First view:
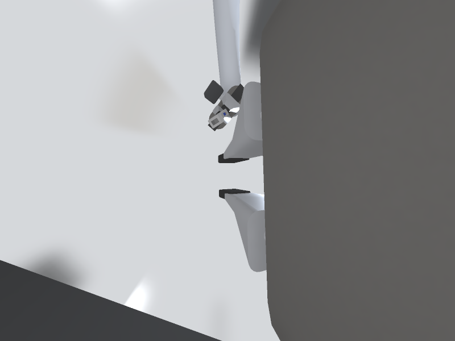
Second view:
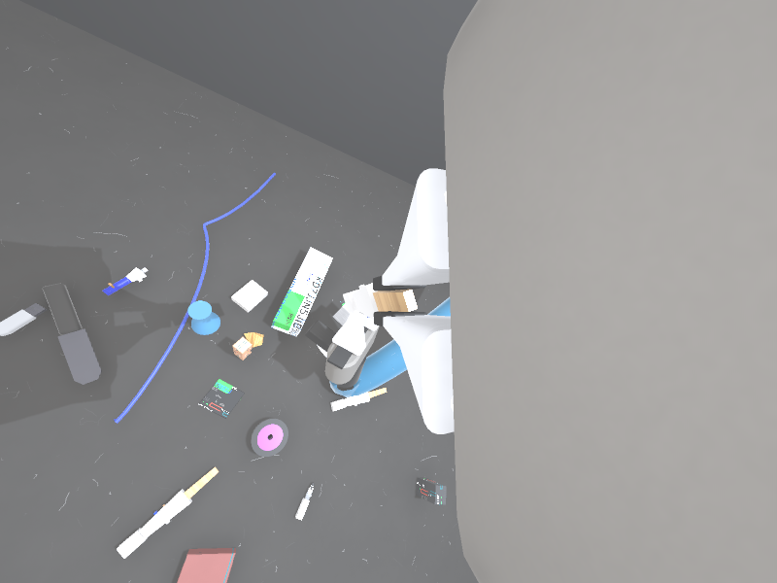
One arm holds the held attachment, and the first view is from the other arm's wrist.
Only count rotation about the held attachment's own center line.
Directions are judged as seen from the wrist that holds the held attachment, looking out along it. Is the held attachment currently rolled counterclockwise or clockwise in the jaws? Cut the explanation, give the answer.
Counterclockwise
